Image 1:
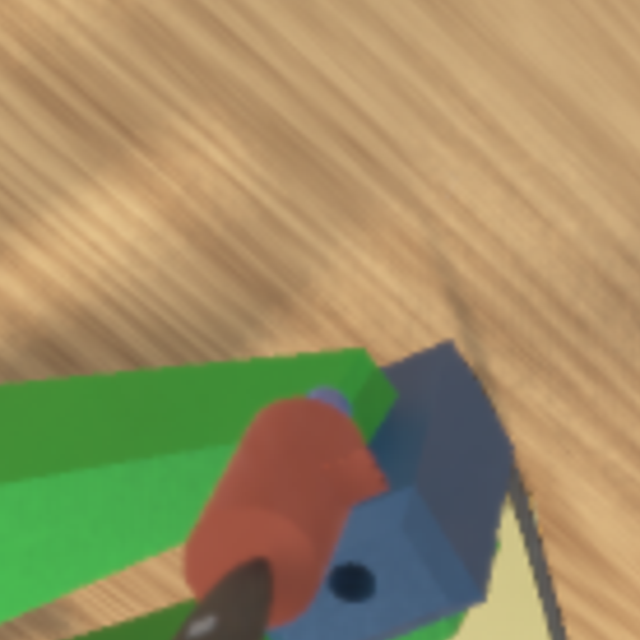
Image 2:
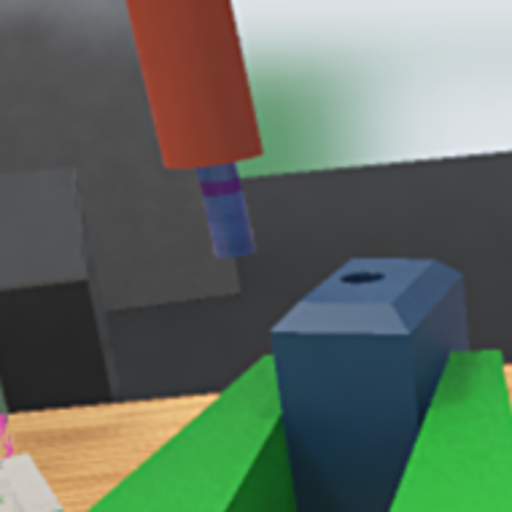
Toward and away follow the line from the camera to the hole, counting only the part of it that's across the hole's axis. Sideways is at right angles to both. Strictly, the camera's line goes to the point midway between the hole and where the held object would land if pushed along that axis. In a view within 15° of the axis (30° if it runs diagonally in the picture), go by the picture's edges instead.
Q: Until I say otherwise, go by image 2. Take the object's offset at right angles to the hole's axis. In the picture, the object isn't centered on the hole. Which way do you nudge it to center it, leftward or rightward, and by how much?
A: Rightward, 13.0 mm

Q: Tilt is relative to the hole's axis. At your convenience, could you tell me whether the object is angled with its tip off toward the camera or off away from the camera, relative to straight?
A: Toward

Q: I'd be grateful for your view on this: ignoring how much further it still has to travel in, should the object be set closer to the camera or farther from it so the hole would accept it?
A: closer

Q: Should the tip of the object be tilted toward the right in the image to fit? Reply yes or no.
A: no
